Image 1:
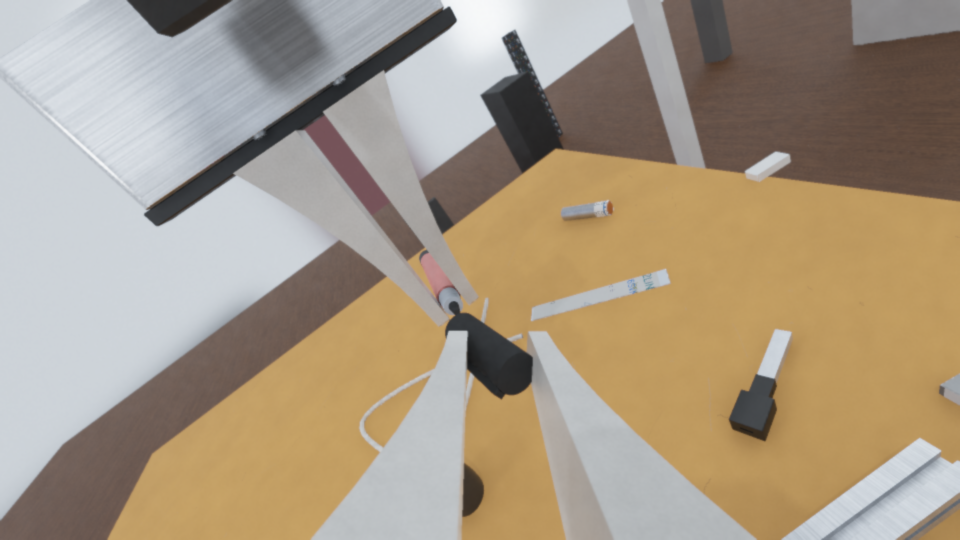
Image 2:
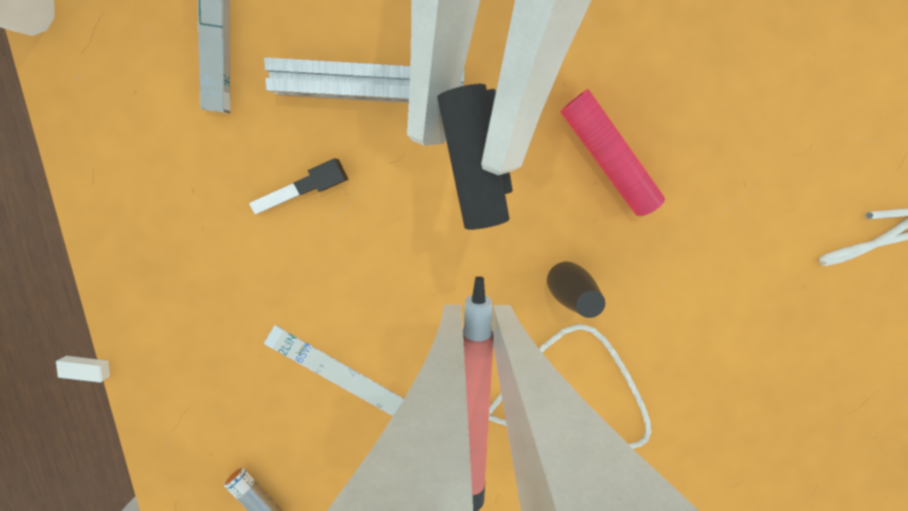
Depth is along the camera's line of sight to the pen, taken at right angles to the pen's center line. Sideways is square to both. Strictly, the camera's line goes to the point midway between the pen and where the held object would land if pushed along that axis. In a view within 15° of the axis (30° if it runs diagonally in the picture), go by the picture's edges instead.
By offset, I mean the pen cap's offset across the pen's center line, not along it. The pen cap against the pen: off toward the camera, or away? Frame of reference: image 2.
toward the camera
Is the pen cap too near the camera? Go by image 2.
Yes
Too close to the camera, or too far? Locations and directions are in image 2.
Too close.
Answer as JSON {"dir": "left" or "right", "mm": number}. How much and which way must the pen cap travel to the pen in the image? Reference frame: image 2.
{"dir": "left", "mm": 2}
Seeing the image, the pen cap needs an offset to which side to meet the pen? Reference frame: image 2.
The left
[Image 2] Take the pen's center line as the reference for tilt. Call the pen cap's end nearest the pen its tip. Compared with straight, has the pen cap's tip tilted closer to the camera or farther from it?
Closer to the camera.
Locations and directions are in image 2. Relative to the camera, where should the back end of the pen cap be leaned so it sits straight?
Toward the camera
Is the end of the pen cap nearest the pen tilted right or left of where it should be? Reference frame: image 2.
right
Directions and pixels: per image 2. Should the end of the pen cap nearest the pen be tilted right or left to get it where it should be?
left
